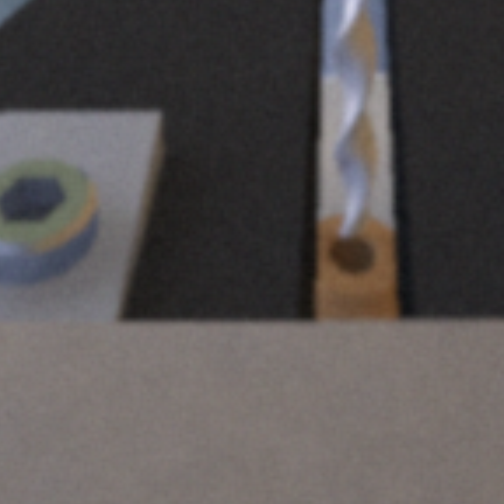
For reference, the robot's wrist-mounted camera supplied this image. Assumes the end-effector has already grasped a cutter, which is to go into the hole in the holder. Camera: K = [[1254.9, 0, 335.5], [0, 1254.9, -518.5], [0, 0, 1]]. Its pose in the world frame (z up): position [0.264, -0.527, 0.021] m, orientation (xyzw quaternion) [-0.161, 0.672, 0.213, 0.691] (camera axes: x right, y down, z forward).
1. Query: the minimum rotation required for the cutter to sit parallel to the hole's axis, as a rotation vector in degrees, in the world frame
[5, 2, 0]
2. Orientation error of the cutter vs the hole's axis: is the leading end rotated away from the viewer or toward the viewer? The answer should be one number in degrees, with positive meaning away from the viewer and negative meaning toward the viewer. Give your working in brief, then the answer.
If it were straight, the cutter would be seen about 49° from end-on
It's seen about 49° from end-on
Its tail end leans 49 - 49 = 0°
Final answer: 0
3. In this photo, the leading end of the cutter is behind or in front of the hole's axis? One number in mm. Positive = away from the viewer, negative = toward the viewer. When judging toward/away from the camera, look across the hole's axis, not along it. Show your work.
Leading end at [356, 224], hole at [353, 252]
Gap along the axis ≈ 10.2 mm
Pushed straight in, it lands at [349, 294]
Its miss has a component of 42.2 px toward the viewer
Scale that way ≈ 6.03 px/mm
Offset = 42.2 / 6.03 = 7.0 mm
Final answer: -7.0
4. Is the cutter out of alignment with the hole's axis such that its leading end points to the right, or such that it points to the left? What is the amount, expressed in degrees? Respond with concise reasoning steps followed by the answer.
Leading end at [356, 224]
20 mm back along its center line: [354, 82]
If it were straight, that would be at [368, 82]
The difference has a component of 13.9 px to the left
At about 8.07 px/mm, that's 13.9 / 8.07 = 1.7 mm
Its tail end leans asin(1.7 / 20) = 5° that way, so its leading end points to the right
Final answer: right, 5°
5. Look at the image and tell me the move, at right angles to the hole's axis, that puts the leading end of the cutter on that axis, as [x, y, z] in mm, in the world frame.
[6.5, 2.5, -0.4]
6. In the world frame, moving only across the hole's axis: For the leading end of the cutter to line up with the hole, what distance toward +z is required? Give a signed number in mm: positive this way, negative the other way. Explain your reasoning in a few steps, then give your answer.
Move to the right ≈ 0.0 mm, along [-0.10, 0.12, -0.99]
Move away from the viewer ≈ 7.0 mm, along [0.93, 0.36, -0.05]
z: 0.0 × -0.99 + 7.0 × -0.05 = -0.4 mm
Final answer: -0.4
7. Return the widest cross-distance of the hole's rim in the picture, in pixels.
48 px
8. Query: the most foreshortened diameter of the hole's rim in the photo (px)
37 px
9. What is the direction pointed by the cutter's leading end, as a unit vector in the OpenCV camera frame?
[0.01, 0.98, 0.18]
